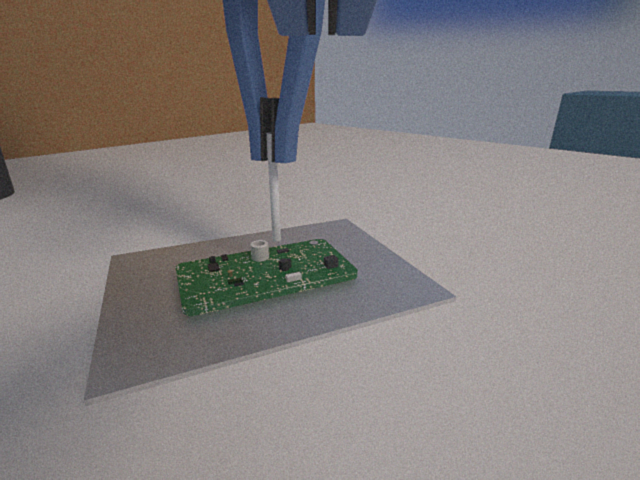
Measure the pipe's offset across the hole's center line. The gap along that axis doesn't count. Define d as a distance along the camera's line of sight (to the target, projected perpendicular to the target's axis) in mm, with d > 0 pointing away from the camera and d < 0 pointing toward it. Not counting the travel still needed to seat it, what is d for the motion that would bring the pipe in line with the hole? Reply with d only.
-5
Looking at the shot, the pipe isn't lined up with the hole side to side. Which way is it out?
Right
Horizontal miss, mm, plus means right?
14 mm
